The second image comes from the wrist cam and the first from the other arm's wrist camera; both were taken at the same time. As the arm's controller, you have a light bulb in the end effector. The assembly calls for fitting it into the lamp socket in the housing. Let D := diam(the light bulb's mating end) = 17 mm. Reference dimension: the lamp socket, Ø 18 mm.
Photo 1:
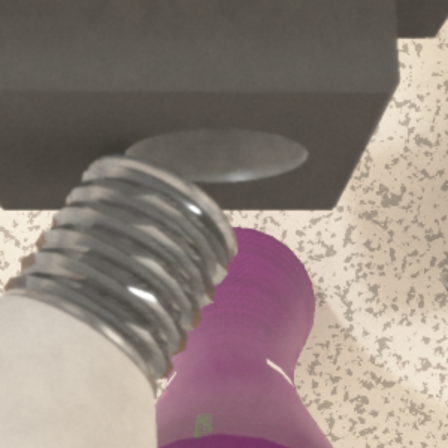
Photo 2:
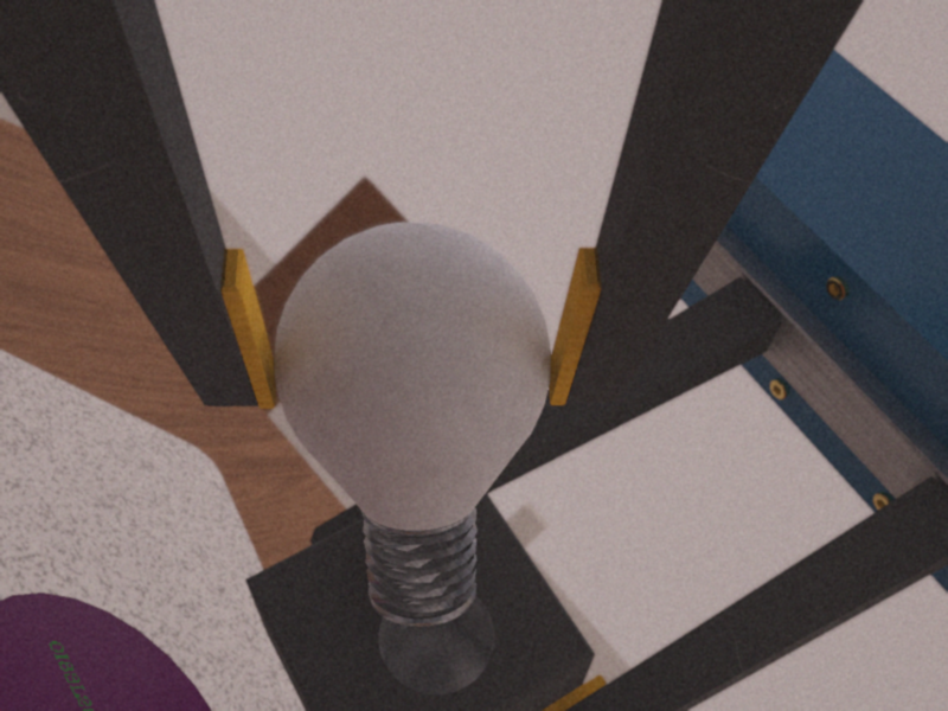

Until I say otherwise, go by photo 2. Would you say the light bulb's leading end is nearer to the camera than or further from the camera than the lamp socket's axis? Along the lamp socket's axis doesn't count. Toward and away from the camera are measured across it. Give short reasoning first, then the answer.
Photo 2: leading end at (422, 594), lamp socket at (436, 635)
Photo 1: leading end at (164, 209), lamp socket at (216, 157)
Let g be the gap along the axis, d the offset away from photo 2's camera, and s the offset to the right in photo 2
s ≈ -2.1 mm
In photo 2 it looks 6.1 mm out along the axis: 0.32 g + 0.95 d + 0.02 s = 6.1
In photo 1 it looks 4.9 mm out along the axis: 0.96 g - 0.15 d - 0.24 s = 4.9
Solving: g = 5.3 mm, d = 4.7 mm
Final answer: further

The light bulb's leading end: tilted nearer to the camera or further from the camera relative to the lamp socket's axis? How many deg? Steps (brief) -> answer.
If it were straight, the light bulb would be seen about 21° from end-on
It's seen about 54° from end-on
Its back end leans 54 - 21 = 33° further from the camera, so its leading end points nearer to the camera
Final answer: 33 degrees nearer

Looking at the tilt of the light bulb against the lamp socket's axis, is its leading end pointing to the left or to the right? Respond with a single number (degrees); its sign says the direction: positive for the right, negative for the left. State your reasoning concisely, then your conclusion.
Leading end at (422, 594)
50 mm back along its center line: (410, 284)
If it were straight, that would be at (419, 429)
The difference has a component of 10.3 px to the left
At about 8.16 px/mm, that's 10.3 / 8.16 = 1.3 mm
Its back end leans asin(1.3 / 50) = 1° that way, so its leading end points to the right
Final answer: 1
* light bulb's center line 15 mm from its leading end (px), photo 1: (82, 337)
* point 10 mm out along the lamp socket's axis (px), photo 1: (217, 258)
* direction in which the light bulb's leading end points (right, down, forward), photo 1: [0.46, -0.68, 0.58]
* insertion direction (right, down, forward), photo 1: [-0.01, -0.92, 0.39]
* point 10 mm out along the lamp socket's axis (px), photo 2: (436, 612)
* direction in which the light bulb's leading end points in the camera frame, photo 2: [0.01, 0.92, 0.39]
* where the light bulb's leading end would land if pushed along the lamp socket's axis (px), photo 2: (423, 607)
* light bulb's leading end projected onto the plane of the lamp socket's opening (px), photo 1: (164, 155)

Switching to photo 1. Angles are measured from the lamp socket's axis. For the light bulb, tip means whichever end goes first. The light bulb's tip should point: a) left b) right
a

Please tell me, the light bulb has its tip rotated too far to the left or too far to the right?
Too far to the right.
